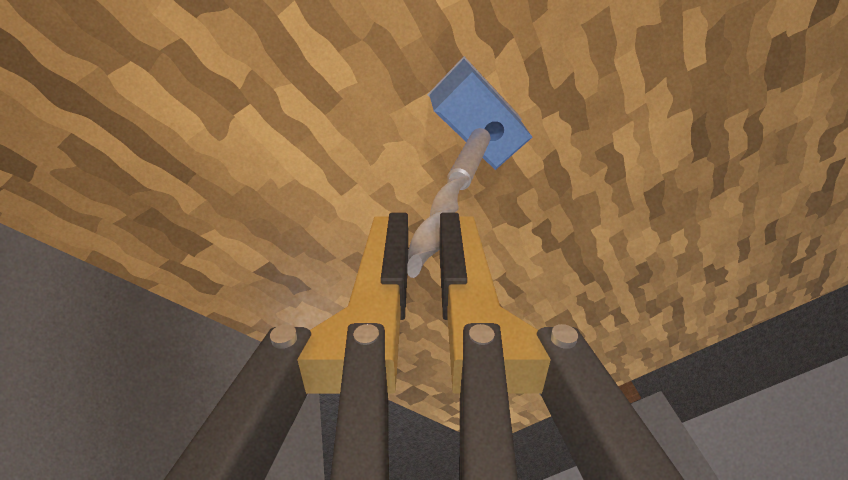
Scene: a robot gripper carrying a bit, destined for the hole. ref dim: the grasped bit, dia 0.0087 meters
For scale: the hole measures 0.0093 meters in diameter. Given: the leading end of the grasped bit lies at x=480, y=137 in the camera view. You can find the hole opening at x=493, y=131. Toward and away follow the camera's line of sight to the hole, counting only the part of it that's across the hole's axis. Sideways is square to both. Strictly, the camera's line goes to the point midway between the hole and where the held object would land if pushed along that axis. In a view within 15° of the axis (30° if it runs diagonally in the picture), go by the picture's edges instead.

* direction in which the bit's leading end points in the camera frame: [0.30, -0.57, 0.77]
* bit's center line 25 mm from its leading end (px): x=468, y=161

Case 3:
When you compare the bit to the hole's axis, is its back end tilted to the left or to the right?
left

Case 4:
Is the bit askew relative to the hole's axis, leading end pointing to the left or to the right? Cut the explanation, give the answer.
right
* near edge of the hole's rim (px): x=489, y=122

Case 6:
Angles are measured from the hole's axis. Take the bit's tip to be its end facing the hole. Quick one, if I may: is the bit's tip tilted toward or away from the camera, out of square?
Away

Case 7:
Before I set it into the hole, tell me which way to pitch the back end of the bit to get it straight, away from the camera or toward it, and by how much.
Away from the camera by 11°

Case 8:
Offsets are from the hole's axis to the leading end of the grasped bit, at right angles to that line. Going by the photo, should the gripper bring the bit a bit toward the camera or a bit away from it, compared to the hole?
A bit away from the camera, 3.9 mm.

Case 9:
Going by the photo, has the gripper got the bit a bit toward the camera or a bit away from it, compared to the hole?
A bit toward the camera, 3.9 mm.
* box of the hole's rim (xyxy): [483, 121, 504, 141]
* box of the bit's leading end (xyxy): [472, 129, 488, 144]

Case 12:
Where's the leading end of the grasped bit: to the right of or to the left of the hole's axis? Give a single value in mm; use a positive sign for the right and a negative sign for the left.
-6.1

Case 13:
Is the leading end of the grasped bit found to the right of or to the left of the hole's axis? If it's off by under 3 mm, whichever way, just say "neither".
left
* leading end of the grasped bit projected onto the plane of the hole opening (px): x=477, y=131
